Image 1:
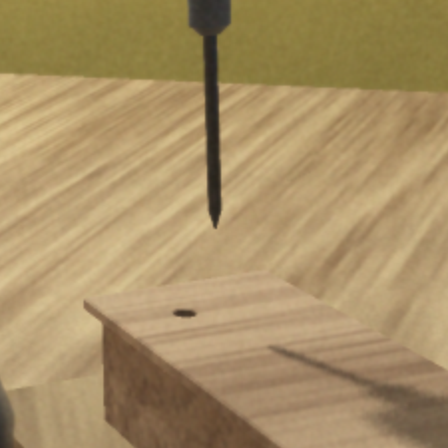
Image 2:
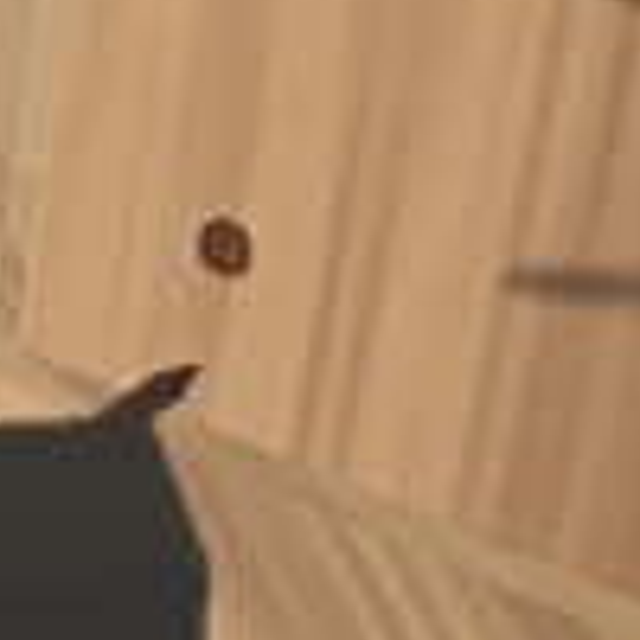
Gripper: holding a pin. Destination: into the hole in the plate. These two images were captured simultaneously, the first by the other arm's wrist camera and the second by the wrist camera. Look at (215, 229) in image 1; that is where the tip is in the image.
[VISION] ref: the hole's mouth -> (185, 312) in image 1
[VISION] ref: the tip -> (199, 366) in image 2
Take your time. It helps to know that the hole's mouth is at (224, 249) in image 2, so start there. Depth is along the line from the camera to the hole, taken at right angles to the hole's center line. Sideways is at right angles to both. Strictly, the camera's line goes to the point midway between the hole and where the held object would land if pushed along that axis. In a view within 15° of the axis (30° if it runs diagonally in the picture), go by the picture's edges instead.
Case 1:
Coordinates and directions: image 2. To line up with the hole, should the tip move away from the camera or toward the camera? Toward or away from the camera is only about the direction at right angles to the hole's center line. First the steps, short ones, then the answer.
Image 2: tip at (199, 366), hole at (224, 249)
Image 1: tip at (215, 229), hole at (185, 312)
Let g be the gap along the axis, d the offset away from image 2's camera, and s the offset downward in image 2
s ≈ 5.4 mm
In image 2 it looks 4.6 mm out along the axis: 0.58 g + 0.82 d - 0.02 s = 4.6
In image 1 it looks 14.1 mm out along the axis: 0.94 g + 0.1 d - 0.34 s = 14.1
Solving: g = 17.7 mm, d = -6.8 mm
So: Away
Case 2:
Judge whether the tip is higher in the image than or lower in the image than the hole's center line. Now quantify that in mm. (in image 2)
Lower, 5.4 mm
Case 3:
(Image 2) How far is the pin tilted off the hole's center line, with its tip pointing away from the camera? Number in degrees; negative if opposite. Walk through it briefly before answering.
If it were straight, the pin would be seen about 37° from end-on
It's seen about 38° from end-on
Its tail end leans 38 - 37 = 1° away from the camera, so its tip points toward the camera
So: -1
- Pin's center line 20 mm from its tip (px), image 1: (212, 113)
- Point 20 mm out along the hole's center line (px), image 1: (184, 204)
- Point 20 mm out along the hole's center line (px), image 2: (54, 346)
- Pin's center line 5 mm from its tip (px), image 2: (154, 395)
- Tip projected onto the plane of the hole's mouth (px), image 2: (342, 277)
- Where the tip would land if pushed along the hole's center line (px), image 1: (215, 327)
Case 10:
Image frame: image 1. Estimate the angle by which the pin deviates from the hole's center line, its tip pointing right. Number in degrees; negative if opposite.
1
